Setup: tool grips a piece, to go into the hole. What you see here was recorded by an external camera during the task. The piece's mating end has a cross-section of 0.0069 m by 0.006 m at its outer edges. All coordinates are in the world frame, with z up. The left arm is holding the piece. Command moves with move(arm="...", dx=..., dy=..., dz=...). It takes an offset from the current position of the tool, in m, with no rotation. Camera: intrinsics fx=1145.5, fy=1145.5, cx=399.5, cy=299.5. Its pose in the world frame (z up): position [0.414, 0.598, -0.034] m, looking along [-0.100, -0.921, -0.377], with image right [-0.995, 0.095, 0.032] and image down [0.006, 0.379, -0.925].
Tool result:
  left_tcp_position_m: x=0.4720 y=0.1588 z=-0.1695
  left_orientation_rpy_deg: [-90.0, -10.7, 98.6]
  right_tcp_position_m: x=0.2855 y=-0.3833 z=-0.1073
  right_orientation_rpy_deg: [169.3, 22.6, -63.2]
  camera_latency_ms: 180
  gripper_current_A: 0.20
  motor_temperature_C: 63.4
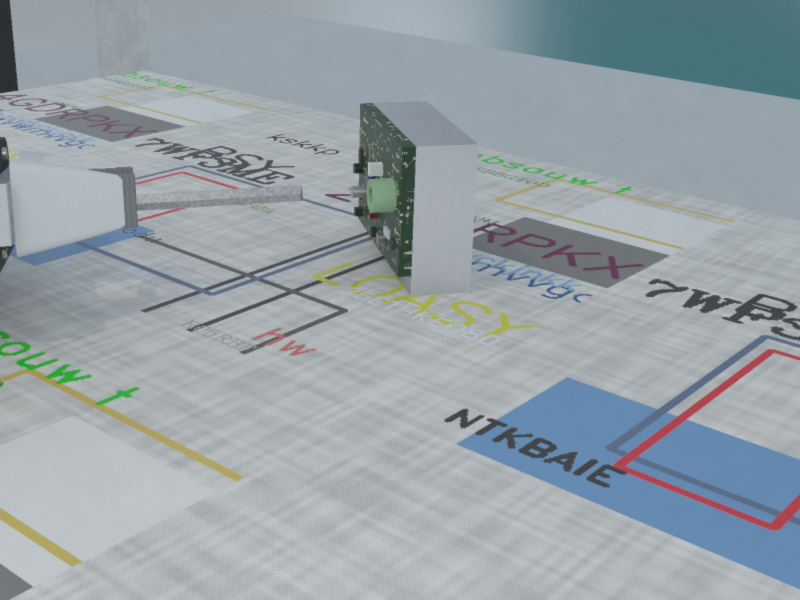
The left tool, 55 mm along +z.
move(arm="left", dx=0.0000, dy=0.0000, dz=0.0550)
